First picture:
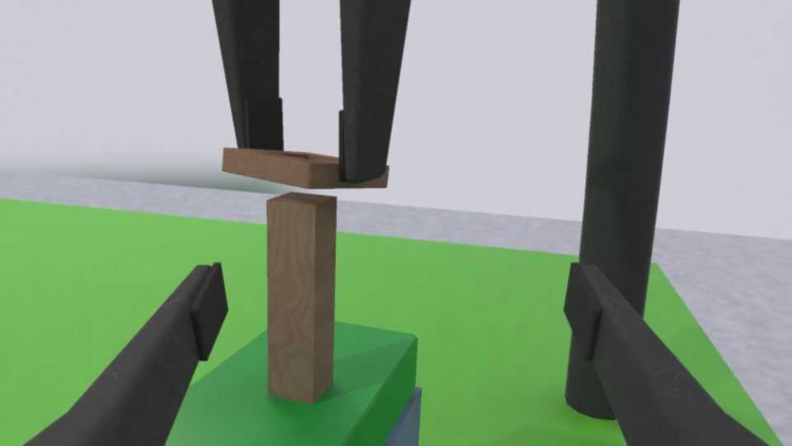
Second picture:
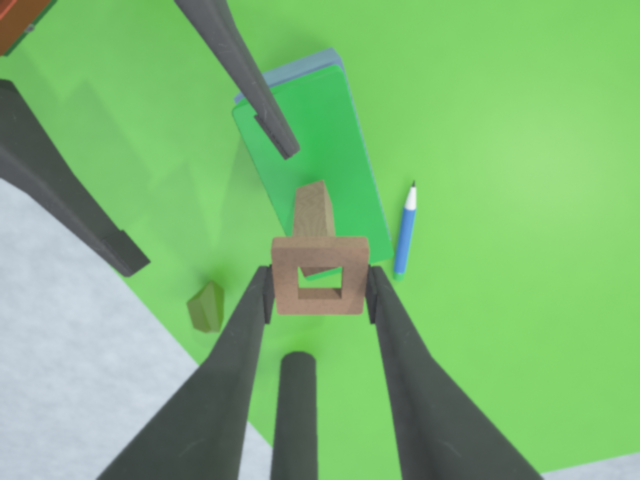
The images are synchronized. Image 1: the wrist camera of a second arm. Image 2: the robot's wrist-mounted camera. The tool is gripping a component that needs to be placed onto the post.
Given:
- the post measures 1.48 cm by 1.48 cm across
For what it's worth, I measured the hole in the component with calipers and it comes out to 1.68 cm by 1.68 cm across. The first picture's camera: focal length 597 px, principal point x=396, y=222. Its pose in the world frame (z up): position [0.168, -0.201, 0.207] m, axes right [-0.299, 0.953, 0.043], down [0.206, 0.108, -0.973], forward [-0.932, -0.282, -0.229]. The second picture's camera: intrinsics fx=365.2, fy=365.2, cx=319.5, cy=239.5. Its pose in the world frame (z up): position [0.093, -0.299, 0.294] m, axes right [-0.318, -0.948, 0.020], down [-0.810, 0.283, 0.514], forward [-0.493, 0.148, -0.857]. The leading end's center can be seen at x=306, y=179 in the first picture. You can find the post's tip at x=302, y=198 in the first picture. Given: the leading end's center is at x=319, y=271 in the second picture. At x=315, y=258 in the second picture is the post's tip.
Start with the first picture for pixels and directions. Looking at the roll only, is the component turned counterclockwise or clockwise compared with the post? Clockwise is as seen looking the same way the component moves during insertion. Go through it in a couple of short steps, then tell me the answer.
Across its leading end, its midline runs from x=265, y=171 to x=352, y=188
Matched to the post, that would run from x=253, y=171 to x=362, y=188
So it's rolled about 19° clockwise
=> clockwise
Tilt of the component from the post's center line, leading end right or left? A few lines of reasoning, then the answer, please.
Leading end at x=306, y=179
10 mm back along its center line: x=309, y=145
If it were straight, that would be at x=306, y=145
The difference has a component of 3.1 px right
At about 3.55 px/mm, that's 3.1 / 3.55 = 0.9 mm
Its back end leans asin(0.9 / 10) = 5° that way, so its leading end points left
=> left
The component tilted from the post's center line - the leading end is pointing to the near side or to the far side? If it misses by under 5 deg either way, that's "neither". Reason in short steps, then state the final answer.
If it were straight, the component would be seen about 81° from end-on
It's seen about 84° from end-on
Its back end leans 84 - 81 = 3° to the far side, so its leading end points to the near side
=> neither
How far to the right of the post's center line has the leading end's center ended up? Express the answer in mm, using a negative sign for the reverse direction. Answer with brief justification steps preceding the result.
Leading end at x=306, y=179, post at x=302, y=198
Gap along the axis ≈ 4.7 mm
Pushed straight on, it lands at x=306, y=195
Its miss has a component of 3.4 px right
Scale that way ≈ 3.52 px/mm
Offset = 3.4 / 3.52 = 1.0 mm
=> 1.0
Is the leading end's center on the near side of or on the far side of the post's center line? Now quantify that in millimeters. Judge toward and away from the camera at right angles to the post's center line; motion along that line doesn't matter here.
far side, 3.5 mm
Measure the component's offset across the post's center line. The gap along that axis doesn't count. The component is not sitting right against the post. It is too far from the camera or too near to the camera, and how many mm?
Too far from the camera, by 3.5 mm.
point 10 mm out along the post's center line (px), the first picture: x=303, y=163
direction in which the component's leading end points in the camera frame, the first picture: [-0.12, 0.98, 0.15]
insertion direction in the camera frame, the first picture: [-0.04, 0.97, 0.23]
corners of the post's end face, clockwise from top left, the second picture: x=291, y=248, x=327, y=237, x=338, y=267, x=304, y=277
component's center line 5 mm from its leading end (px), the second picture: x=320, y=280
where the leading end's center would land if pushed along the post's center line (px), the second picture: x=319, y=264
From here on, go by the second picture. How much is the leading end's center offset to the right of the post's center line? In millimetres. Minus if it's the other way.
1.7
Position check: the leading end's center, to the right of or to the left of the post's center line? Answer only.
right
